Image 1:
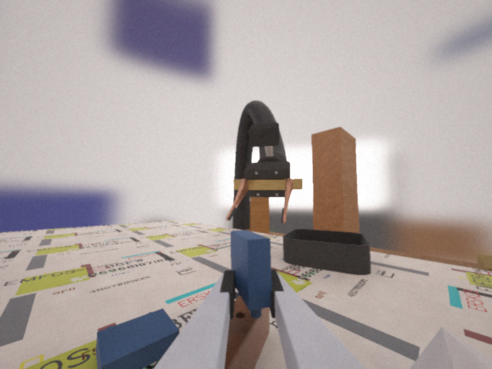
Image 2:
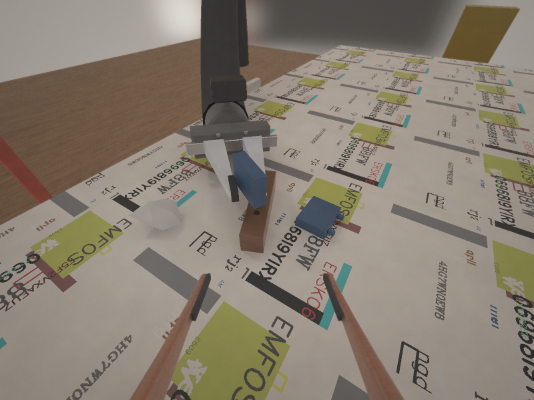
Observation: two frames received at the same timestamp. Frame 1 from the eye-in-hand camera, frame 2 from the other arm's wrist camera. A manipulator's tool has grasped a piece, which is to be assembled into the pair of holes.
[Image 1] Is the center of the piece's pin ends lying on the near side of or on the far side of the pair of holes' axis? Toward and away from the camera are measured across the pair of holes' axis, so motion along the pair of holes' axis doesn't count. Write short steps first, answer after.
Image 1: bottom at x=248, y=304, pair of holes at x=231, y=327
Image 2: bottom at x=249, y=198, pair of holes at x=258, y=203
Let g be the gap along the axis, d the offset away from image 1's camera, and s the offset to the right in image 1
s ≈ 9.9 mm
In image 1 it looks 10.7 mm out along the axis: 0.84 g + 0.54 d - 0.02 s = 10.7
In image 2 it looks 5.3 mm out along the axis: 0.71 g - 0.68 d - 0.16 s = 5.3
Solving: g = 11.7 mm, d = 2.0 mm
Final answer: far side

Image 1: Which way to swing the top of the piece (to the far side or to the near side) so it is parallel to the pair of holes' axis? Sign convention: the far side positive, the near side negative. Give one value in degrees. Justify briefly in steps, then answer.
If it were straight, the piece would be seen about 62° from end-on
It's seen about 65° from end-on
Its top leans 65 - 62 = 3° to the far side, so its bottom points to the near side
Final answer: -3

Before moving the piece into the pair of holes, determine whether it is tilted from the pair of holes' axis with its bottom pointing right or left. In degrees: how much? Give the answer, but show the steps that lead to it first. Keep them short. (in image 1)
Bottom at x=248, y=304
30 mm back along its center line: x=247, y=252
If it were straight, that would be at x=248, y=252
The difference has a component of 1.1 px left
At about 1.64 px/mm, that's 1.1 / 1.64 = 0.7 mm
Its top leans asin(0.7 / 30) = 1° that way, so its bottom points right
Final answer: right, 1°

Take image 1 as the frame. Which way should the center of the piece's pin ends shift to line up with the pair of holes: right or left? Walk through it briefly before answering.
Bottom at x=248, y=304, pair of holes at x=231, y=327
Gap along the axis ≈ 11.6 mm
Pushed straight in, it lands at x=248, y=324
Its miss has a component of 16.9 px right
Scale that way ≈ 1.71 px/mm
Offset = 16.9 / 1.71 = 9.9 mm
Final answer: left

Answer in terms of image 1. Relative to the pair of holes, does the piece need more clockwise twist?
Yes.

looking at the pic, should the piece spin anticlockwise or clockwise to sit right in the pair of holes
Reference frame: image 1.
clockwise

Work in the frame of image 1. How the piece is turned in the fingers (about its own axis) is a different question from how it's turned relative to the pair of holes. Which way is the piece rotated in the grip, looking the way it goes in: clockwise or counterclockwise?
counterclockwise

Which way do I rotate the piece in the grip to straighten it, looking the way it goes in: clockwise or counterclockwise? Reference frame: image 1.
clockwise

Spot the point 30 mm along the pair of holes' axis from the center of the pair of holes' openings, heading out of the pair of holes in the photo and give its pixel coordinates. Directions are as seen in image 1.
x=232, y=273

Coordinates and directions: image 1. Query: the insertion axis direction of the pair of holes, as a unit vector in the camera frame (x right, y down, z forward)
[-0.01, 1.00, -0.07]

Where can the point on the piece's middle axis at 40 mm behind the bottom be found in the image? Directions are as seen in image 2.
x=248, y=165

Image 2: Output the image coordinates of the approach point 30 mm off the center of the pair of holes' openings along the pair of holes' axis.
x=258, y=180

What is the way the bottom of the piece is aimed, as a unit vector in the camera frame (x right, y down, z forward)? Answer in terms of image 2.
[-0.04, 0.70, 0.72]

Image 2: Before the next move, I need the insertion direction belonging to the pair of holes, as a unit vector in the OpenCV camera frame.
[-0.01, 0.72, 0.69]

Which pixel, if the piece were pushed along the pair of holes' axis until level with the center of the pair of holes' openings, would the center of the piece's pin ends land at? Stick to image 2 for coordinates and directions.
x=250, y=206
